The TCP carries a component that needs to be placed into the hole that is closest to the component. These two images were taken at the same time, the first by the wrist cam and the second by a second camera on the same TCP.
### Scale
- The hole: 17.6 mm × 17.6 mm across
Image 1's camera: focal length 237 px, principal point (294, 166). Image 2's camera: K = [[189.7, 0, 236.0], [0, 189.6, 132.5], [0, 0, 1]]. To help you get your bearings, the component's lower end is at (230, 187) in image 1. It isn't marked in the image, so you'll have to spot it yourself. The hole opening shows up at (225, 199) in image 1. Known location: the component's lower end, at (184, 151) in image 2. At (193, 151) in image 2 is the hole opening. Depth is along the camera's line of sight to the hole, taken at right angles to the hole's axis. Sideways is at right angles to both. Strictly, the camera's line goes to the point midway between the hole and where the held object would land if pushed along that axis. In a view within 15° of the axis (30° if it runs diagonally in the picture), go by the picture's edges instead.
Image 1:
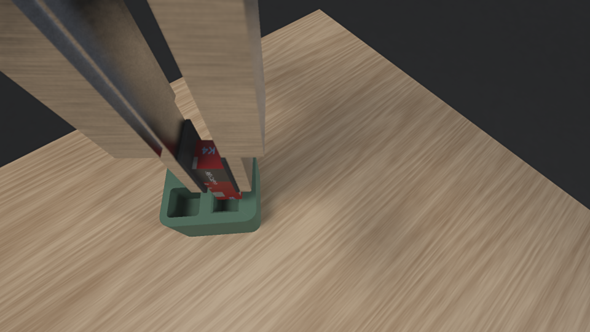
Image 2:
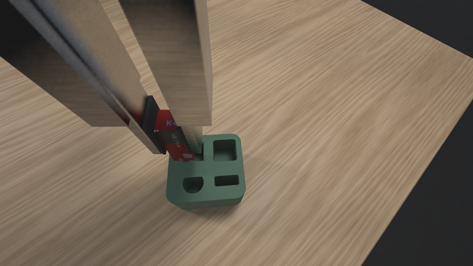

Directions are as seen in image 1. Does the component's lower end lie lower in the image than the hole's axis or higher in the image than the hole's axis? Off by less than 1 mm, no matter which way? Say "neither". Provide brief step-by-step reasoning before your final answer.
Tip at (230, 187), hole at (225, 199)
Gap along the axis ≈ 11.6 mm
Pushed straight in, it lands at (233, 193)
Its miss has a component of 6.1 px up in the image
Scale that way ≈ 1.29 px/mm
Offset = 6.1 / 1.29 = 4.7 mm
So: Higher
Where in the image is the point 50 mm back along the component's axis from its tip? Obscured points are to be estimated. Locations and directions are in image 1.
(211, 154)
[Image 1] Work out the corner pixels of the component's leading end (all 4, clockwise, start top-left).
(219, 177), (243, 176), (242, 199), (217, 199)
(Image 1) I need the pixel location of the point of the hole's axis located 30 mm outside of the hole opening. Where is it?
(215, 184)
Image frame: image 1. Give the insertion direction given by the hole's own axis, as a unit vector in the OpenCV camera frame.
[-0.05, 0.43, 0.90]
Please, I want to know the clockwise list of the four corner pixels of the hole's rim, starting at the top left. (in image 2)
(184, 144), (203, 142), (203, 160), (184, 161)
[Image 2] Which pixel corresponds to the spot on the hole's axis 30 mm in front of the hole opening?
(188, 137)
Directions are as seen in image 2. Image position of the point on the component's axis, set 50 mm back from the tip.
(170, 121)
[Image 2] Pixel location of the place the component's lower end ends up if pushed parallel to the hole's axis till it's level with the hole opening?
(187, 156)
